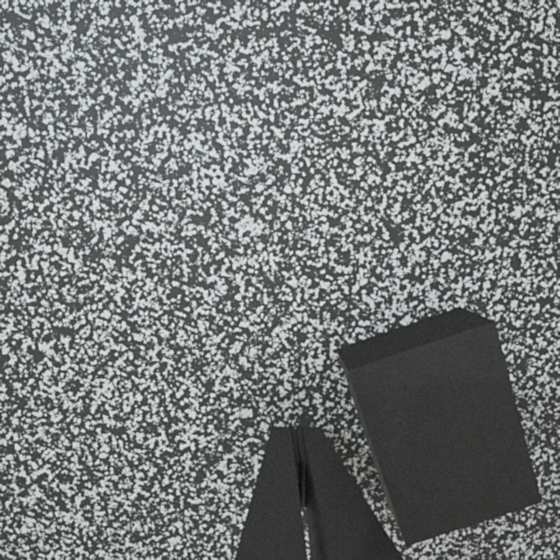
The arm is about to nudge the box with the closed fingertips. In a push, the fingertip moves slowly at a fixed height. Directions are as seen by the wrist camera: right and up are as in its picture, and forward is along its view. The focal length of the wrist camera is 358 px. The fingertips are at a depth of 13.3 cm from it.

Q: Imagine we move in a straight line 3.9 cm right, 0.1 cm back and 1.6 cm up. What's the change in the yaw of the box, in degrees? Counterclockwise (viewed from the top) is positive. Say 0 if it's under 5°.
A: -24
